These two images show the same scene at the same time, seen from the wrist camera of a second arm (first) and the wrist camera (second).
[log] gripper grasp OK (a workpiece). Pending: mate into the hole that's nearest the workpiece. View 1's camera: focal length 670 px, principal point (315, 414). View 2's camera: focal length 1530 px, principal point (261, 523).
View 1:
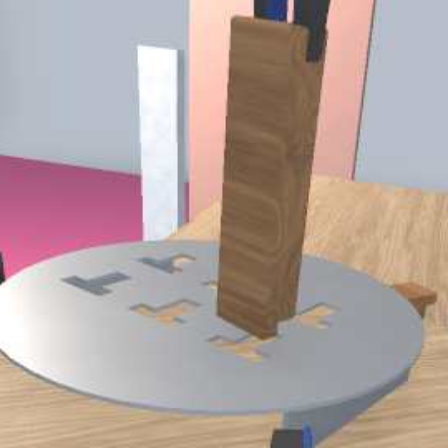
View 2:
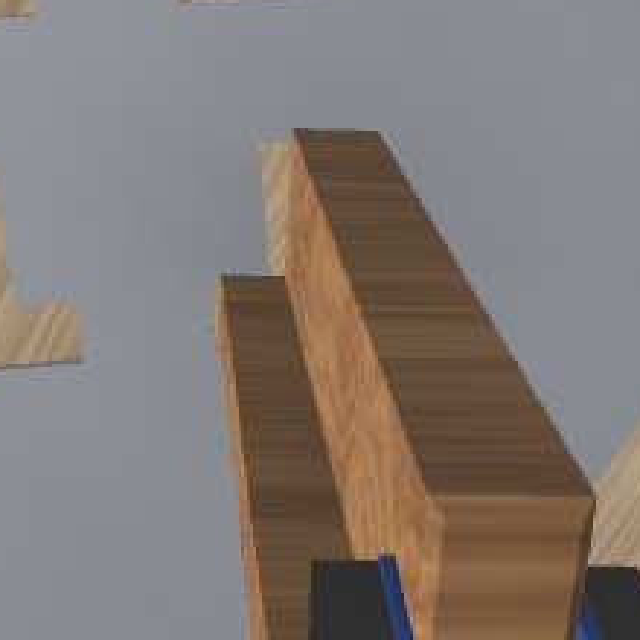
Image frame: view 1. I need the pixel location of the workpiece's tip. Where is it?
(262, 321)

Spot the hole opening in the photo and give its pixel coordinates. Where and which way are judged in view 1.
(252, 341)

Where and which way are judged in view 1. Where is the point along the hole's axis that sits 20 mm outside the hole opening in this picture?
(254, 304)

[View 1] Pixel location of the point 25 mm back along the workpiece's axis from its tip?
(266, 274)

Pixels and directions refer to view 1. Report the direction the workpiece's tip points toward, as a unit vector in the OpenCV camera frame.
[-0.12, 0.84, 0.52]

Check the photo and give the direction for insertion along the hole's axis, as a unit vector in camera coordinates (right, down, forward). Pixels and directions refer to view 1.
[-0.10, 0.86, 0.51]

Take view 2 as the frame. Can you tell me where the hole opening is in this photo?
(310, 244)

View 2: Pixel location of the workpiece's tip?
(327, 234)

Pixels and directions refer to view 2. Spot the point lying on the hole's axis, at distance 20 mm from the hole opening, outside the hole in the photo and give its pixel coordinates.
(317, 281)

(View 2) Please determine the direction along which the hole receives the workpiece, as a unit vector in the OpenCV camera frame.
[-0.03, -0.45, 0.89]

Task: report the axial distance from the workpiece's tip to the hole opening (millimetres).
10 mm

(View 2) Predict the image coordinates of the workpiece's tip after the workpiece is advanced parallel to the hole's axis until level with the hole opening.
(323, 216)

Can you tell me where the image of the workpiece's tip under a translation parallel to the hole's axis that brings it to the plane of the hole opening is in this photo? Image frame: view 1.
(261, 340)

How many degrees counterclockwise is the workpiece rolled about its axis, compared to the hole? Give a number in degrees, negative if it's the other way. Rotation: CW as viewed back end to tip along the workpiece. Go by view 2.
-7

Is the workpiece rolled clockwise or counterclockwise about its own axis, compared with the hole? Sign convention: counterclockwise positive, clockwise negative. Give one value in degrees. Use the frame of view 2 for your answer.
-7

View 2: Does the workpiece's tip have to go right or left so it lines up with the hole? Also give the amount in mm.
left, 3 mm

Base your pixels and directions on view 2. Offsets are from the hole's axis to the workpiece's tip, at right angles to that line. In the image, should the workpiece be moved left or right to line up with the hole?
Left

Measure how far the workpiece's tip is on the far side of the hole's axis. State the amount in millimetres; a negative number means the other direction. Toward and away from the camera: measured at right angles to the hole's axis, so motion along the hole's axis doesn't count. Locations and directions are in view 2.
-4

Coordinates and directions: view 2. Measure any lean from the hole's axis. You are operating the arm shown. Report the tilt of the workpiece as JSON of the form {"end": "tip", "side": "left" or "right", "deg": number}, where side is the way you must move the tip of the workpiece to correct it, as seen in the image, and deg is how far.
{"end": "tip", "side": "right", "deg": 2}

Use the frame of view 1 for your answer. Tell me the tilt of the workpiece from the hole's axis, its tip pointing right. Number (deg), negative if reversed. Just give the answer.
-1
